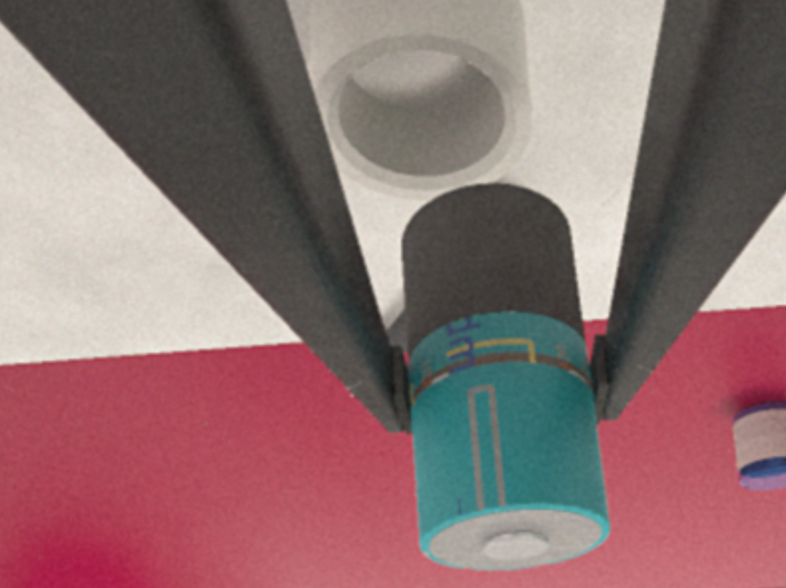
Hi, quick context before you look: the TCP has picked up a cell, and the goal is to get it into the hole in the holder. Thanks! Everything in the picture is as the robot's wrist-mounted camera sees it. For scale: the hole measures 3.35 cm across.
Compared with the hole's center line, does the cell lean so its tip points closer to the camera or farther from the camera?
Farther
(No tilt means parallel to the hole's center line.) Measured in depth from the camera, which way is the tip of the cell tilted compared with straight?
Away from the camera
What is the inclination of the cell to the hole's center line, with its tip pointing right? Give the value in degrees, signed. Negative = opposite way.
-2
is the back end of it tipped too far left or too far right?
right
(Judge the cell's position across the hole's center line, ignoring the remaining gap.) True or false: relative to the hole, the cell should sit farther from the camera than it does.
True
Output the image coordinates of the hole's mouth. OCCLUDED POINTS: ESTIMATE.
(422, 128)
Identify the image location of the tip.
(486, 245)
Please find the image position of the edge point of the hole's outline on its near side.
(416, 59)
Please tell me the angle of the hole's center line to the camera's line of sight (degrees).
49°
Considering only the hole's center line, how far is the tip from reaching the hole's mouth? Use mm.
27.7 mm
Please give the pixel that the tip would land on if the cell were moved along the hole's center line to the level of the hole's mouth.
(479, 120)
